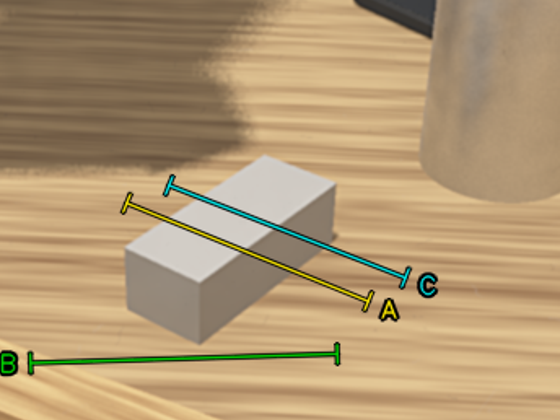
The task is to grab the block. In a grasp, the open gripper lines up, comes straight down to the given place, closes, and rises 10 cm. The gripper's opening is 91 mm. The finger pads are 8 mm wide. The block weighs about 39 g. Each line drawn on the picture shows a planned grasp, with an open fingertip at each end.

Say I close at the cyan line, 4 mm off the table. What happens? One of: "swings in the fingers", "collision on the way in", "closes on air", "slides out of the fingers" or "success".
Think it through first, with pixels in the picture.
Open fingertips: [169, 185] and [405, 277]
Way in: clear.
The fingers overlap it by 19 mm from their tips.
Width at the pads: 27 mm
Once gripped, the pads press on it head-on.
Weight: about 39 g
Center of mass: [233, 245], 26 mm horizontally from the middle of where it's gripped
The pads can hold that.
Answer: success
